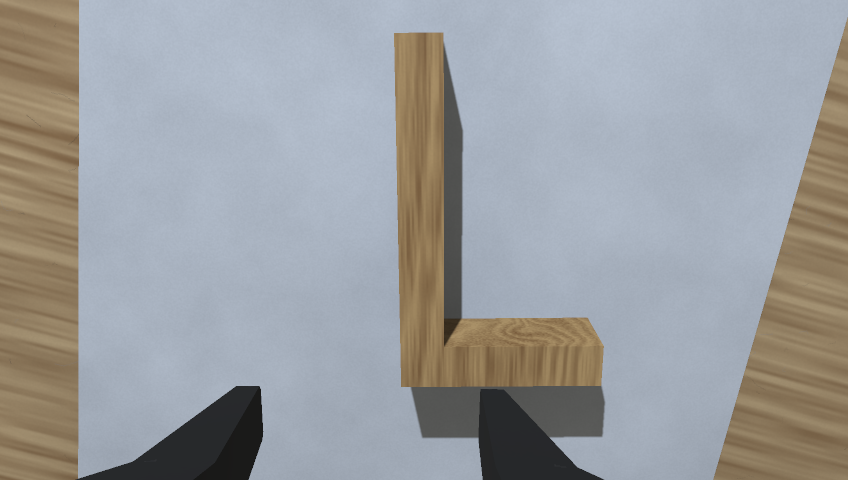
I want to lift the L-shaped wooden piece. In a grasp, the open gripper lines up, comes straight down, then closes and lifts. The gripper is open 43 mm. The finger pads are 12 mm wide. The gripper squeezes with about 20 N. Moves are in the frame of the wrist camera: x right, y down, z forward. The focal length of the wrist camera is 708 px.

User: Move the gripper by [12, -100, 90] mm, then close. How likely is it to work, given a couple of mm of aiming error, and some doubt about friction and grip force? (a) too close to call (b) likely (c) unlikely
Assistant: b

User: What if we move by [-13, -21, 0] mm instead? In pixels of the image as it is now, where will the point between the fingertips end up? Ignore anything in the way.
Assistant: [306, 307]
